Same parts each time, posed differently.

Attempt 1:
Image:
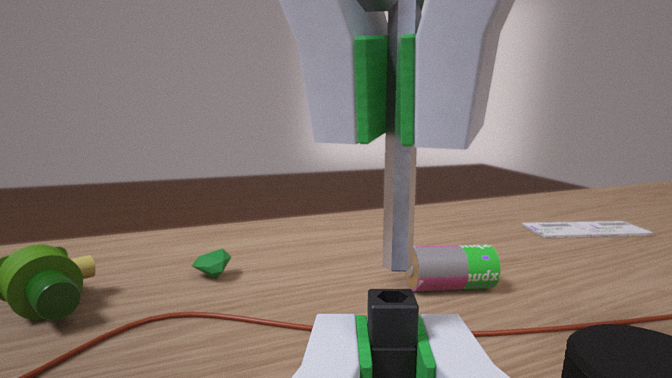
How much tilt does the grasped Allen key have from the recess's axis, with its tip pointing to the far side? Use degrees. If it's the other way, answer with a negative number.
0

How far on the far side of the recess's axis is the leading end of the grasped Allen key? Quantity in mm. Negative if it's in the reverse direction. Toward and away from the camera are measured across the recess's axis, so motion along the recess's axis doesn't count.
1.3

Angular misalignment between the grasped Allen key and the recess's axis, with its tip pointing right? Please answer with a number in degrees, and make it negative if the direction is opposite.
0

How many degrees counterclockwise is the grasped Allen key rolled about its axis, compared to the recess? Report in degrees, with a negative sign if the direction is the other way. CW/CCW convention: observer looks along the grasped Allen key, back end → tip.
-1

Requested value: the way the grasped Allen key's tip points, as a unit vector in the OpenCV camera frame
[0.00, 0.98, 0.21]

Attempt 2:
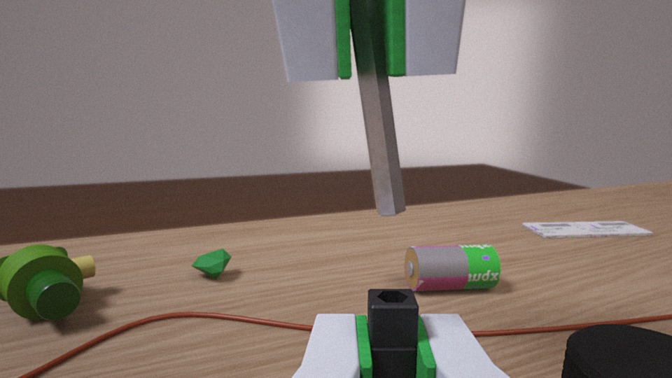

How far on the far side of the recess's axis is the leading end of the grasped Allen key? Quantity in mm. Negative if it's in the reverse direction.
3.0

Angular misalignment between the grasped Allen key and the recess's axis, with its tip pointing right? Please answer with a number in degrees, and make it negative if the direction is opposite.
9

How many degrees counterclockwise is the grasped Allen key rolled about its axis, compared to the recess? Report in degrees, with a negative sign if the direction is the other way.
-22

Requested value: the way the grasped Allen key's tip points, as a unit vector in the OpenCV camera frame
[0.16, 0.97, 0.20]

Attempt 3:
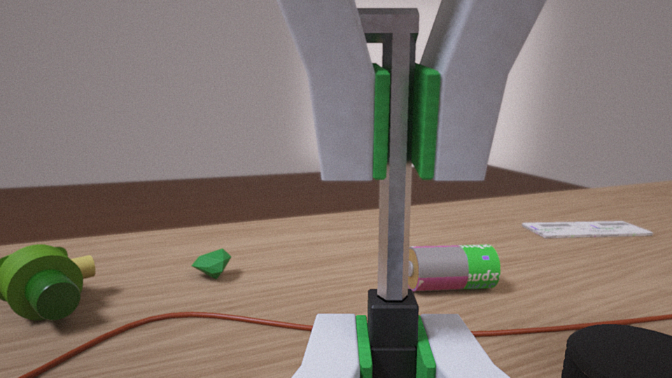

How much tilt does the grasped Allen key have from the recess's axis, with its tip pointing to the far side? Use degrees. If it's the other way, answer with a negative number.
0

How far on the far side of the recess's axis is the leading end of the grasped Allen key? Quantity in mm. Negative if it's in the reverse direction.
0.0

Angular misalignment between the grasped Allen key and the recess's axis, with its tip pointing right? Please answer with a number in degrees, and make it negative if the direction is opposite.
0

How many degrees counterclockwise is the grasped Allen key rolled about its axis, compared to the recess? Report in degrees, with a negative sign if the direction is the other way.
0

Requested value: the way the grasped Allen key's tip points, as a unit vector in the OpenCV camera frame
[0.00, 0.98, 0.21]

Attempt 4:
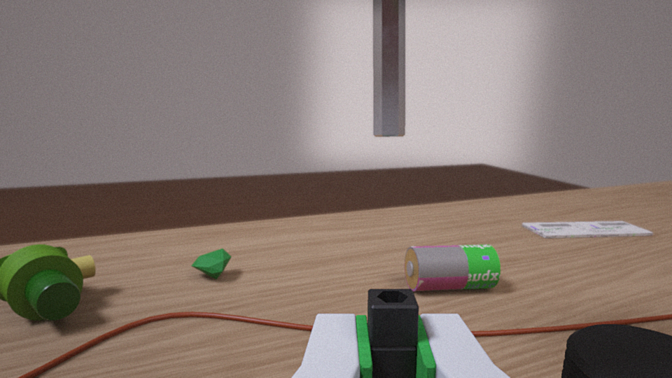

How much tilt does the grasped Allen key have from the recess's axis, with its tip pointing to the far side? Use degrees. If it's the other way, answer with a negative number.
-6

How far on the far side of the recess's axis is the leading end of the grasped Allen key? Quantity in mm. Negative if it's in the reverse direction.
1.0

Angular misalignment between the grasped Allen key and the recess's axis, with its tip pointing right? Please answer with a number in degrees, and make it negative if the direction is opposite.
1

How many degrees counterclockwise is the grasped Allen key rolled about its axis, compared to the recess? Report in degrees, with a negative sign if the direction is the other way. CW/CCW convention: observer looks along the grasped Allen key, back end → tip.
-2

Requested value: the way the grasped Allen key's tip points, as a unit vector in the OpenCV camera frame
[0.01, 1.00, 0.09]

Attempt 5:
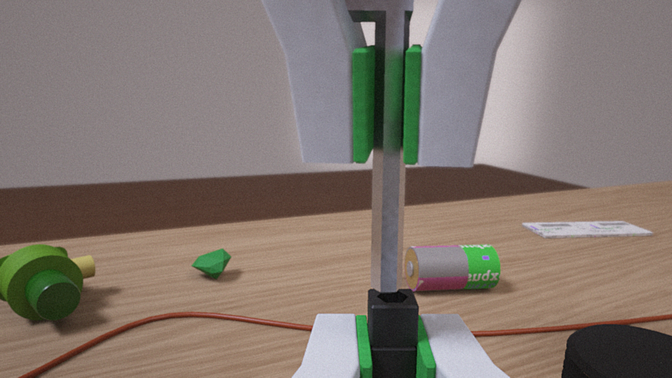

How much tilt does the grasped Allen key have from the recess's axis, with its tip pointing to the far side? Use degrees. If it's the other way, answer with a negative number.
0

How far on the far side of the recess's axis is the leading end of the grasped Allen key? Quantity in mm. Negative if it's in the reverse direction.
-3.2

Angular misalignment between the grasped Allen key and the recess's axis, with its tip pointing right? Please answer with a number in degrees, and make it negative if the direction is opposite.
0

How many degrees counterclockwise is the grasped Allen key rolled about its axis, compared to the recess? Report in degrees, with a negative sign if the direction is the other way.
3

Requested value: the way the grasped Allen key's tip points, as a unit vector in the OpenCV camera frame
[0.00, 0.98, 0.21]

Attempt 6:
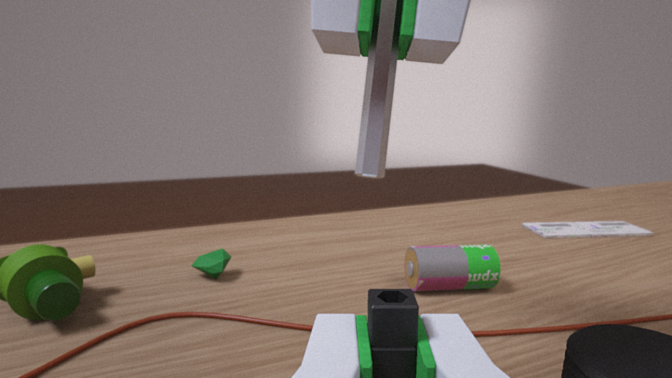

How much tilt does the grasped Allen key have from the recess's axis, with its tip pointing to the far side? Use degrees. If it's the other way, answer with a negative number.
-14

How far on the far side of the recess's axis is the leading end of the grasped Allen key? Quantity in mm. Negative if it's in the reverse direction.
5.5

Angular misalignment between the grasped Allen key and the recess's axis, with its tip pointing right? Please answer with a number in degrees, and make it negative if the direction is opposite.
-5

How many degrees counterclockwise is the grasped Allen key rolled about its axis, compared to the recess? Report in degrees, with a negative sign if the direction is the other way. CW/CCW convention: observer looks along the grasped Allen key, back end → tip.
-5

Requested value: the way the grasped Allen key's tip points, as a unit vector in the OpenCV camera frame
[-0.11, 0.99, -0.02]

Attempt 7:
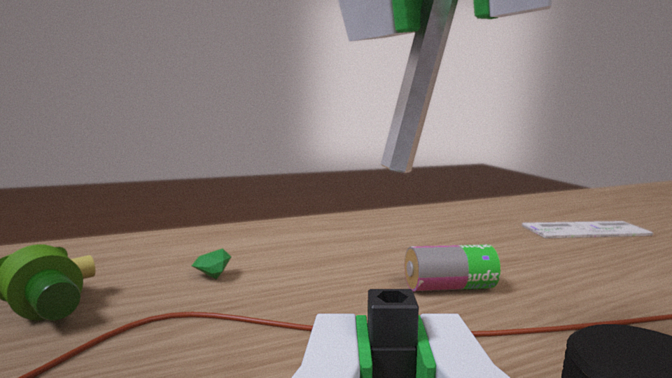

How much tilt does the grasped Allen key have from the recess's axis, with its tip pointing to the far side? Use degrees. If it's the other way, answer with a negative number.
-2

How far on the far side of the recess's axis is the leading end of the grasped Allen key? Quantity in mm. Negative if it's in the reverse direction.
1.1

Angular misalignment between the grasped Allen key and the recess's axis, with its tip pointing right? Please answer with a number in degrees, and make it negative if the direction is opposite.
-13

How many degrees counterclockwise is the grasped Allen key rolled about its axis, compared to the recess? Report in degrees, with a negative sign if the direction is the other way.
-1

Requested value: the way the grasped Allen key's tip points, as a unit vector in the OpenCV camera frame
[-0.23, 0.95, 0.20]

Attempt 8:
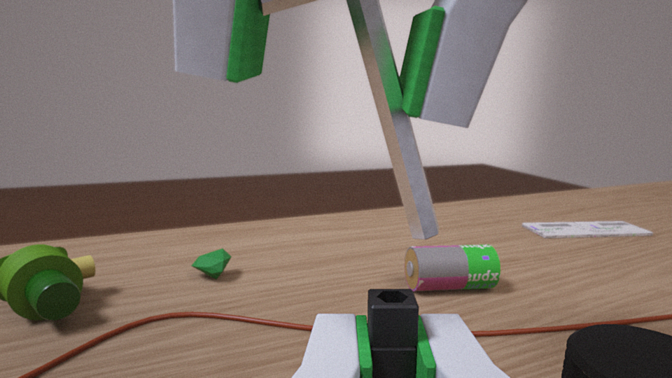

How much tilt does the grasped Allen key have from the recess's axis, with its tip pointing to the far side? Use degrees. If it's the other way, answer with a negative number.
5

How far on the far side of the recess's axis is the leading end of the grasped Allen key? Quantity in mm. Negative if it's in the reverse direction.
4.4

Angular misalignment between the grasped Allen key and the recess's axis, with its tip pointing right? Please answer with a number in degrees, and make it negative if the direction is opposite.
16

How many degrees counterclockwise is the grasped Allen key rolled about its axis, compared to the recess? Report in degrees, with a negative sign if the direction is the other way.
15

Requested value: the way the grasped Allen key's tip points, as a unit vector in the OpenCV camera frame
[0.29, 0.93, 0.23]
